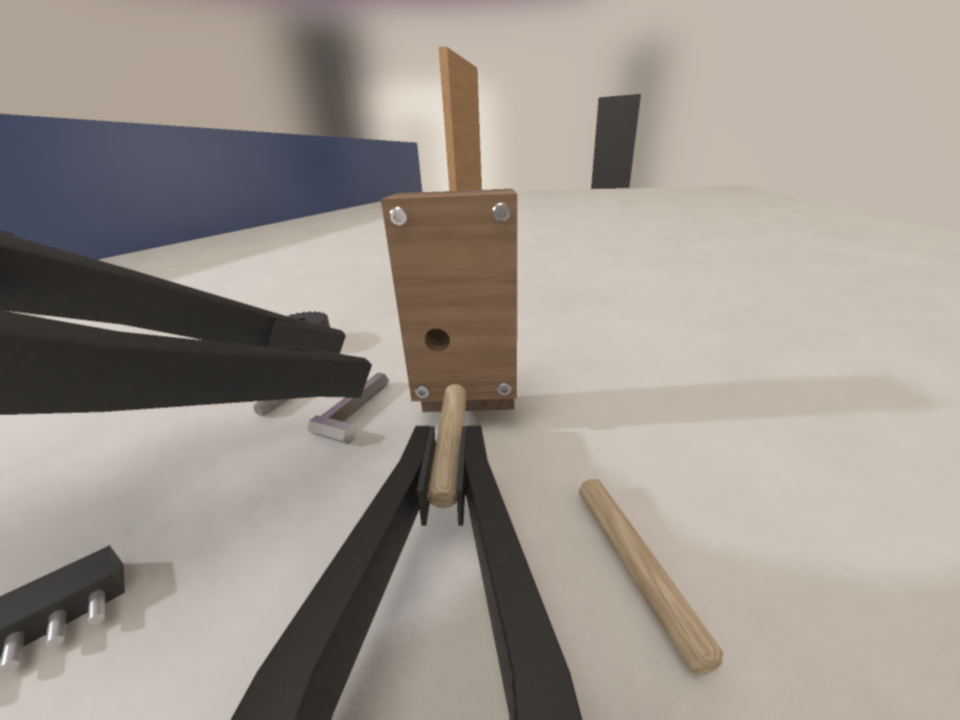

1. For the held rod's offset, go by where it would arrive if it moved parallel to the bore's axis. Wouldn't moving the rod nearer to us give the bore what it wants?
Yes

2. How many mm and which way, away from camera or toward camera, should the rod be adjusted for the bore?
21 mm toward the camera.

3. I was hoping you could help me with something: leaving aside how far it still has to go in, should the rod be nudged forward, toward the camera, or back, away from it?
forward

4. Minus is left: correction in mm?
-11 mm

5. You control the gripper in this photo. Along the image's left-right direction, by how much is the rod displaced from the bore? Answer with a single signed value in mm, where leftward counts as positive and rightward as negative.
-11 mm

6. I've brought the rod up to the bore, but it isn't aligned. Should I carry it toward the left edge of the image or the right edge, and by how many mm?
The left edge, 11 mm
